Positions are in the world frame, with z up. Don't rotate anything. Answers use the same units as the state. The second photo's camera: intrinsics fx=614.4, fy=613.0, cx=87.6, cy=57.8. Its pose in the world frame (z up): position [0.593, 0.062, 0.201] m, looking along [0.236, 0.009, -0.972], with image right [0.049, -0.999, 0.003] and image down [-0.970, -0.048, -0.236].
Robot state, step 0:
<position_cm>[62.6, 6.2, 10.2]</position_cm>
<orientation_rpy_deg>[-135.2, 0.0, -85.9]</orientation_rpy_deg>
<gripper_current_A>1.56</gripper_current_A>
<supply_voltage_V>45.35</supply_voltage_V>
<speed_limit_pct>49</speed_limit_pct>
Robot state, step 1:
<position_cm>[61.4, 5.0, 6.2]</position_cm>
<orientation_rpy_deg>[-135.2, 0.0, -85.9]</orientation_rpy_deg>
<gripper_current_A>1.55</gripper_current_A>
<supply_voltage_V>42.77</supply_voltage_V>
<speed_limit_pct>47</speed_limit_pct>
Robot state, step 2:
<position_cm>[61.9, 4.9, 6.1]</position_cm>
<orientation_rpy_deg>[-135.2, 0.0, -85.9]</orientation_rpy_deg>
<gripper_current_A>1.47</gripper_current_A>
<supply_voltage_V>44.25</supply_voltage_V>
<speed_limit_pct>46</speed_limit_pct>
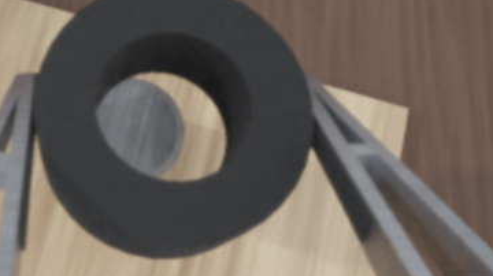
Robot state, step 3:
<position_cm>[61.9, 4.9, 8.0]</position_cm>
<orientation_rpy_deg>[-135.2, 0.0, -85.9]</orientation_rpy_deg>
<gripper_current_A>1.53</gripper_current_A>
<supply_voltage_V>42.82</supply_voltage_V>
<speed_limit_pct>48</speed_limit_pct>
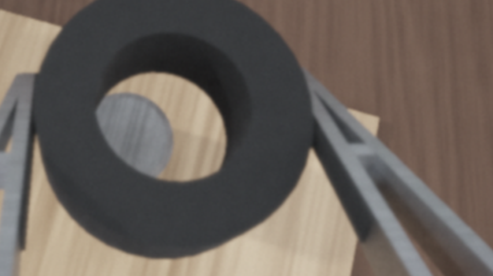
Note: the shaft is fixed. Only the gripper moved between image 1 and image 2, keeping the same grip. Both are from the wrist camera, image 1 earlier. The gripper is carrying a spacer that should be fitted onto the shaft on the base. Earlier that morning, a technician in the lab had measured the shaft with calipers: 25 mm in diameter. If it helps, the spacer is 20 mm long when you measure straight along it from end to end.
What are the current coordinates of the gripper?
[61.9, 4.9, 8.0]
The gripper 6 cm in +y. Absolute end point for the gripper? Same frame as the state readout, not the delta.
[61.9, 10.9, 8.0]
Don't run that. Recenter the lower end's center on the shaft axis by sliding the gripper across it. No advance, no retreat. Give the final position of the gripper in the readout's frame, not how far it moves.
[62.2, 5.4, 8.0]
